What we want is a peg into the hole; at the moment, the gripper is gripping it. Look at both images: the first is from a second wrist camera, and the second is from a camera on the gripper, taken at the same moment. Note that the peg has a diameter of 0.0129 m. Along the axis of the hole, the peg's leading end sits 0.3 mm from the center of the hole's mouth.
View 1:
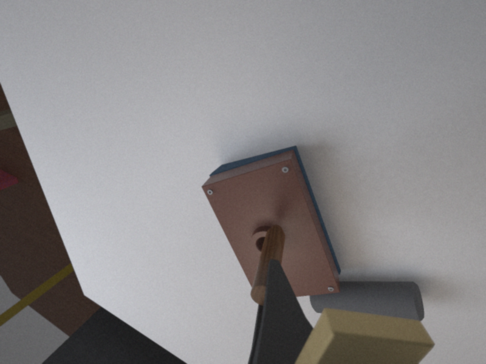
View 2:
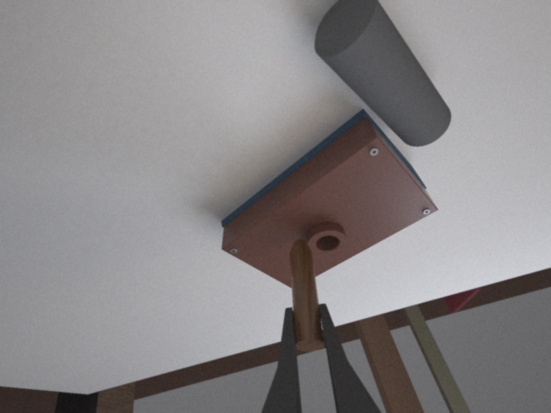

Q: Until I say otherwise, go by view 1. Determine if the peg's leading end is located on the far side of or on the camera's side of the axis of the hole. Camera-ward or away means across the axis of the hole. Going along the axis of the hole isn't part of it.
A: Camera's side
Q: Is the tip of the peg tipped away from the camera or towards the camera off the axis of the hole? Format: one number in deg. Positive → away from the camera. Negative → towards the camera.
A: 2
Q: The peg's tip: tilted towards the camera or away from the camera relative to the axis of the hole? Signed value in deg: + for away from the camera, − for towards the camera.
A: 2
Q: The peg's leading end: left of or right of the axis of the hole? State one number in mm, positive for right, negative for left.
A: 5
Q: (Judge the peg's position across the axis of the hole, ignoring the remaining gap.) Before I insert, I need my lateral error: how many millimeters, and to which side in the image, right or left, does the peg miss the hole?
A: 5 mm, right
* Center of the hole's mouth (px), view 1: (265, 245)
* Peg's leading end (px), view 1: (276, 229)
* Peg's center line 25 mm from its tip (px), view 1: (272, 252)
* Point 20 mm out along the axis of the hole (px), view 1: (260, 264)
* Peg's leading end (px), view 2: (299, 243)
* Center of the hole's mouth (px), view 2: (327, 243)
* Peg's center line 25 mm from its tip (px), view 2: (303, 279)
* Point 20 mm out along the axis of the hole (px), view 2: (333, 272)
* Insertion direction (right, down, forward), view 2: [-0.04, -0.68, 0.73]
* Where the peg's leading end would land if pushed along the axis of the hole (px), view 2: (299, 243)
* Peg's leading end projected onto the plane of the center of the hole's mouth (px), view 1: (276, 229)
